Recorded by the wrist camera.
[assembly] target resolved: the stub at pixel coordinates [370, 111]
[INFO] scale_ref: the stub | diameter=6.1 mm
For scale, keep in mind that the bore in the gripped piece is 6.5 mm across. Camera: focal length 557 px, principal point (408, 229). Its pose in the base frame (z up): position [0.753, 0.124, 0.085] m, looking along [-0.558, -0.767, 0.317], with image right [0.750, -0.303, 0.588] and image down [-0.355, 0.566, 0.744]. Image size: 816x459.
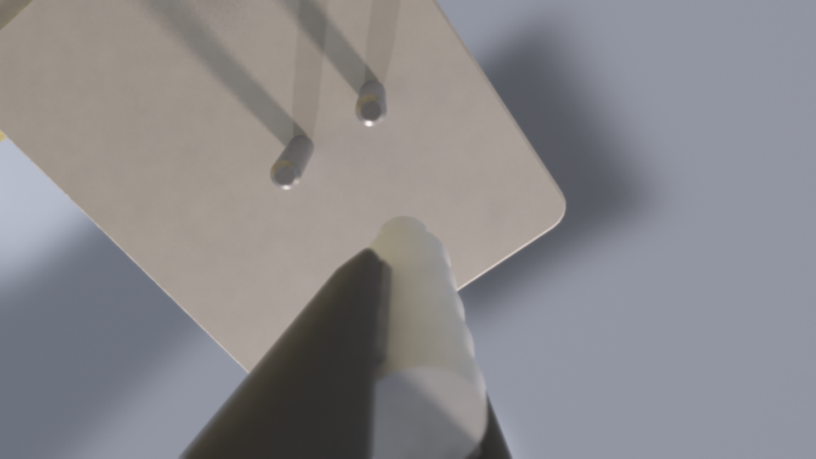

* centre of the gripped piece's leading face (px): (403, 241)
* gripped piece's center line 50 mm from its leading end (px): (418, 391)
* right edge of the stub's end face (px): (381, 110)
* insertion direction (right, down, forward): [-0.05, -0.36, 0.93]
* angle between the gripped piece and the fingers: 3 deg
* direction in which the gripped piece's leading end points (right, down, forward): [-0.05, -0.36, 0.93]
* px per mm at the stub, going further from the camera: 5.2
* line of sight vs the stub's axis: 9 deg
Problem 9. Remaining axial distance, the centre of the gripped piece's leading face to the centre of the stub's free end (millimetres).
Hard to tell from nearly end-on: probably 0 to 5 mm. A side view would help.
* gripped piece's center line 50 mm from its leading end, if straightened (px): (418, 391)
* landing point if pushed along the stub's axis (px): (403, 239)
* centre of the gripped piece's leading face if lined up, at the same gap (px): (370, 111)
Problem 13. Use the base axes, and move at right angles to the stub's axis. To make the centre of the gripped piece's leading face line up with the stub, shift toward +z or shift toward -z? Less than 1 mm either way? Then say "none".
-z
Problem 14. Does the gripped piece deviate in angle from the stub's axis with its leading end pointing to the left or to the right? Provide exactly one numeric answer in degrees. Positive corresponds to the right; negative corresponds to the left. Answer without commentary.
0
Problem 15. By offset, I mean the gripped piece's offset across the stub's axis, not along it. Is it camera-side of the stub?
No.
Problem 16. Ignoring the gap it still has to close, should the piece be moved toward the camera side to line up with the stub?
Yes
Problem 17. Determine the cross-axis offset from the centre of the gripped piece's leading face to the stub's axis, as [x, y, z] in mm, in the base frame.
[9.8, -4.6, -25.4]
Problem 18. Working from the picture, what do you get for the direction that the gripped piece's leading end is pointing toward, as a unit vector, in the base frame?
[-0.43, -0.90, 0.00]
